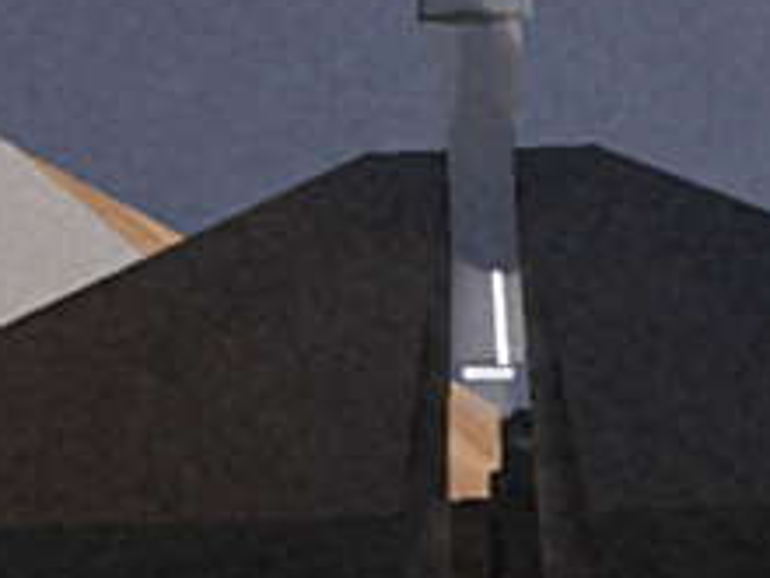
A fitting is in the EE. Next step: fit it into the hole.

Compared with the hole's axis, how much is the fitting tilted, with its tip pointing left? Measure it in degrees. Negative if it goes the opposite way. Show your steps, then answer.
Tip at (490, 414)
30 mm back along its center line: (479, 128)
If it were straight, that would be at (479, 128)
The difference has a component of 0.0 px right
At about 10.31 px/mm, that's 0.0 / 10.31 = 0.0 mm
Its back end leans asin(0.0 / 30) = 0° that way
=> 0
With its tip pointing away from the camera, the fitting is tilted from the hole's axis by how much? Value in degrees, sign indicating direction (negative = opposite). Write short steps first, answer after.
Tip at (490, 414)
30 mm back along its center line: (479, 128)
If it were straight, that would be at (479, 128)
The difference has a component of 0.0 px closer to the camera
At about 2.65 px/mm, that's 0.0 / 2.65 = 0.0 mm
Its back end leans asin(0.0 / 30) = 0° that way
=> 0
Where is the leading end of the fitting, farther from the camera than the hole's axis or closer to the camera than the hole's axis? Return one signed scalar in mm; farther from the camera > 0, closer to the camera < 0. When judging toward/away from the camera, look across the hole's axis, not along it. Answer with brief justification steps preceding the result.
Tip at (490, 414), hole at (544, 421)
Gap along the axis ≈ 6.1 mm
Pushed straight in, it lands at (492, 468)
Its miss has a component of 46.0 px closer to the camera
Scale that way ≈ 4.31 px/mm
Offset = 46.0 / 4.31 = 10.7 mm
=> -10.7
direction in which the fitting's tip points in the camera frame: [0.04, 0.97, 0.23]
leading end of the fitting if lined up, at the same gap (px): (542, 369)
